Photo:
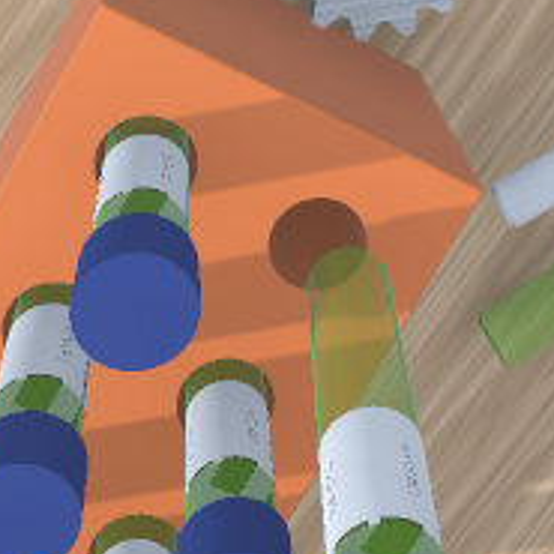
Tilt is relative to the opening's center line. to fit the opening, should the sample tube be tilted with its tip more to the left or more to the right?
left
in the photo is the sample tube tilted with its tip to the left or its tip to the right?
right
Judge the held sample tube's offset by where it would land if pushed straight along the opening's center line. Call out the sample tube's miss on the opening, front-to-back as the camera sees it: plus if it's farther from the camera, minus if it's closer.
+5.3 mm
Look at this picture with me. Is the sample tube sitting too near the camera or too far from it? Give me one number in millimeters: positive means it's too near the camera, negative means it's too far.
-5.3 mm
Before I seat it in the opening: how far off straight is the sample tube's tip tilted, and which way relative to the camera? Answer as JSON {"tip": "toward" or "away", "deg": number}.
{"tip": "toward", "deg": 2}
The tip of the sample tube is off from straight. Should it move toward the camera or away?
away
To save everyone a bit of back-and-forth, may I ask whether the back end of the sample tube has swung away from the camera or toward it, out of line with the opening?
Away
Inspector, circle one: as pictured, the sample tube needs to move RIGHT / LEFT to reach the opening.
Left
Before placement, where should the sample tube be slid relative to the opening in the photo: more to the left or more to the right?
It should be slid more to the left.
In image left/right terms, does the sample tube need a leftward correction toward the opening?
Yes
